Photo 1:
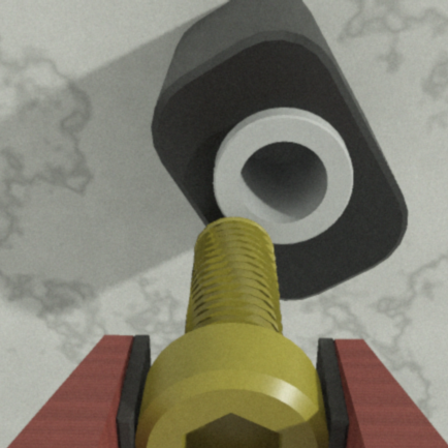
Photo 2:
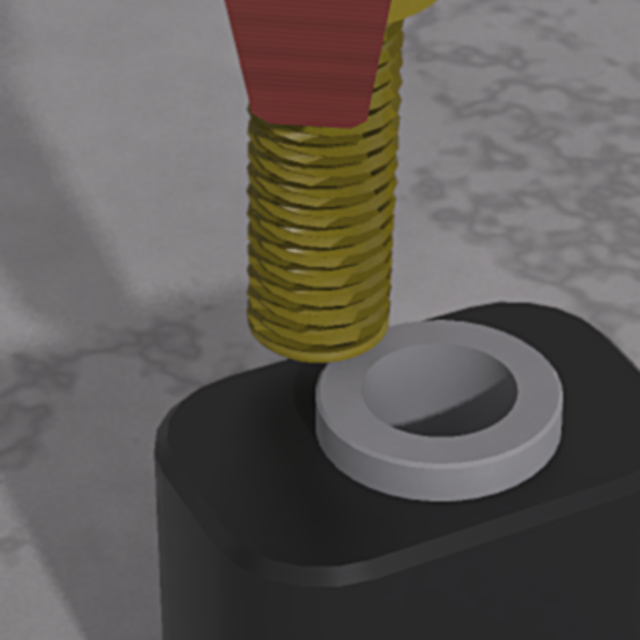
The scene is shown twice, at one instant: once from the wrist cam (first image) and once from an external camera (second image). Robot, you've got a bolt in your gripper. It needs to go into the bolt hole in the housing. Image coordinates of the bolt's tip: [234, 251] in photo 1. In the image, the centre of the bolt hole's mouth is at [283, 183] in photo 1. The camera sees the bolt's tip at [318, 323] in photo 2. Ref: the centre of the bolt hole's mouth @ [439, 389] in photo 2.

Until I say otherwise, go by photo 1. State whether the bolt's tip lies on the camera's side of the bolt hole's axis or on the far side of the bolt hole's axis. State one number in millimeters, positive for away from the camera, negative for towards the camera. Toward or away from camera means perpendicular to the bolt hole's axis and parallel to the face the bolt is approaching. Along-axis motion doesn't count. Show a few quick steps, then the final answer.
Photo 1: tip at [234, 251], bolt hole at [283, 183]
Photo 2: tip at [318, 323], bolt hole at [439, 389]
Let g be the gap along the axis, d the offset away from photo 1's camera, and s the offset to the right in photo 1
s ≈ -9.9 mm
In photo 1 it looks 11.8 mm out along the axis: 0.4 g + 0.91 d + 0.09 s = 11.8
In photo 2 it looks 6.9 mm out along the axis: 0.8 g - 0.01 d - 0.6 s = 6.9
Solving: g = 1.4 mm, d = 13.3 mm
=> 13.3
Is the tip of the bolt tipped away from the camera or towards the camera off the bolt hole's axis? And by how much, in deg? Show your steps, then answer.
If it were straight, the bolt would be seen about 29° from end-on
It's seen about 28° from end-on
Its back end leans 29 - 28 = 1° towards the camera, so its tip points away from the camera
=> 1° away
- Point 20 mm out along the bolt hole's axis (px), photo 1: [289, 233]
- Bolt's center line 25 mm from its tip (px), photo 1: [233, 321]
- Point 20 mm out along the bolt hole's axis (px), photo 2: [443, 233]
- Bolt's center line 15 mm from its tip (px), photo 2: [321, 208]
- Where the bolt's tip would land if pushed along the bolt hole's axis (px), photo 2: [318, 333]
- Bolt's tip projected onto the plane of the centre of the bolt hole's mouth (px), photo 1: [234, 248]
